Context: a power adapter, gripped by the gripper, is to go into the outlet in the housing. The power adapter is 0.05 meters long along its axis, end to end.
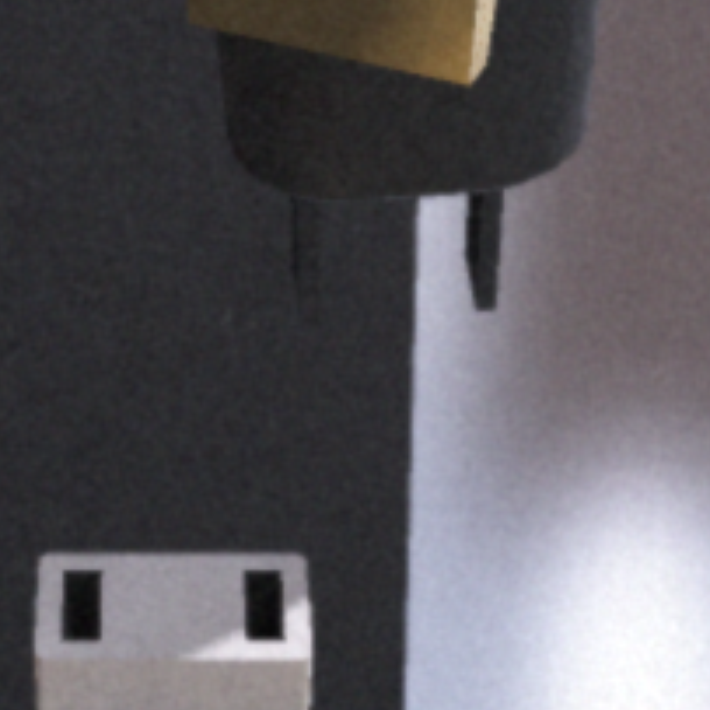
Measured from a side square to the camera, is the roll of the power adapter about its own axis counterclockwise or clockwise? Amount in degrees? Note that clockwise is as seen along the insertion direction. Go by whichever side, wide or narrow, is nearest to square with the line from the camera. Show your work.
Across its leading end, its midline runs from (296, 300) to (489, 285)
Square to the camera, that would run from (296, 292) to (490, 293)
So it's rolled about 7° counterclockwise
Answer: counterclockwise, 7°
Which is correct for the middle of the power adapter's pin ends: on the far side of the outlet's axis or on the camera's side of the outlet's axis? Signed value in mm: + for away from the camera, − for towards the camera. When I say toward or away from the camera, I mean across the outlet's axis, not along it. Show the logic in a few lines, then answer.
Leading end at (393, 292), outlet at (172, 605)
Gap along the axis ≈ 11.1 mm
Pushed straight in, it lands at (382, 415)
Its miss has a component of 198.6 px away from the camera
Scale that way ≈ 8.63 px/mm
Offset = 198.6 / 8.63 = 23.0 mm
Answer: 23.0
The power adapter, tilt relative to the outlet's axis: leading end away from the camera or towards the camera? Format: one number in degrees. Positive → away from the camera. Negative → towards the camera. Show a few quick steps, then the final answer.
If it were straight, the power adapter would be seen about 56° from end-on
It's seen about 49° from end-on
Its rear end leans 56 - 49 = 7° towards the camera, so its leading end points away from the camera
Answer: 7
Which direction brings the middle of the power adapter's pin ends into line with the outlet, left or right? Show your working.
Leading end at (393, 292), outlet at (172, 605)
Gap along the axis ≈ 11.1 mm
Pushed straight in, it lands at (382, 415)
Its miss has a component of 199.6 px right
Scale that way ≈ 13.69 px/mm
Offset = 199.6 / 13.69 = 14.6 mm
Answer: left
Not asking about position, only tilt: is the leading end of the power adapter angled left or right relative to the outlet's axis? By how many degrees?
right, 3°
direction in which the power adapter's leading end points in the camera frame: [0.06, 0.64, 0.77]
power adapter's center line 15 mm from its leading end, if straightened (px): (408, 108)
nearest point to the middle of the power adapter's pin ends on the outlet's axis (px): (173, 479)
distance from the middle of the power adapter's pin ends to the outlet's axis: 27.2 mm
